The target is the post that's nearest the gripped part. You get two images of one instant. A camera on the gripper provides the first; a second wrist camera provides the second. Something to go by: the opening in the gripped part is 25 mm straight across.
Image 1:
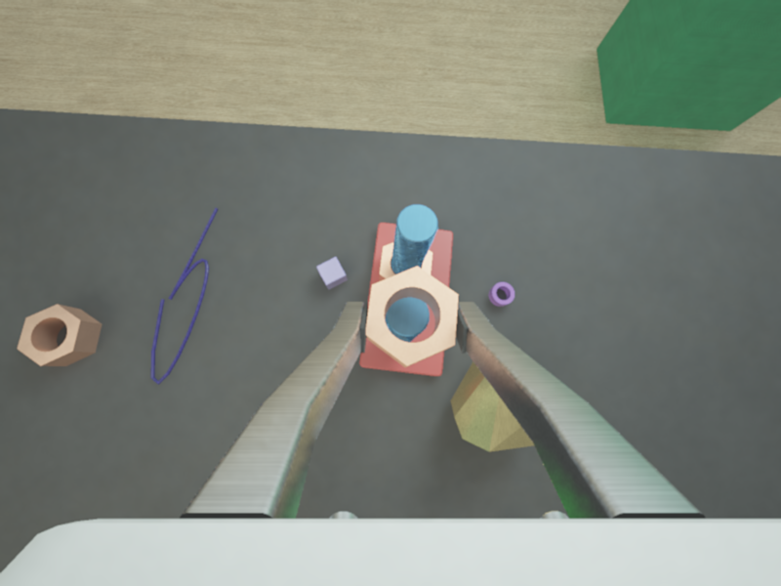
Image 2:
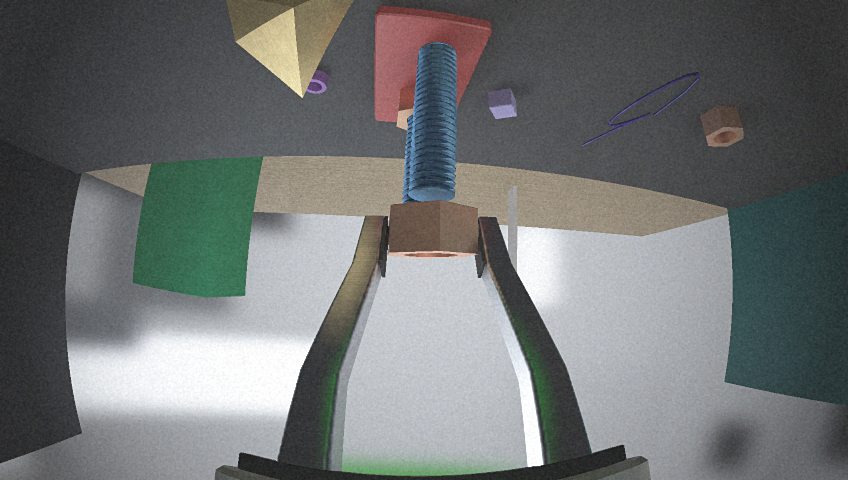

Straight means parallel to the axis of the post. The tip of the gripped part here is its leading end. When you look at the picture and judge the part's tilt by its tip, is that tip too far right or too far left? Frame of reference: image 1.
The tip is too far right.

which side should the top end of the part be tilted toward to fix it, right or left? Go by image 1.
right

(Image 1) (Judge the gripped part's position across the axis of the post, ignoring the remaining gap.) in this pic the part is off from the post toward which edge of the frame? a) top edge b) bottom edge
b
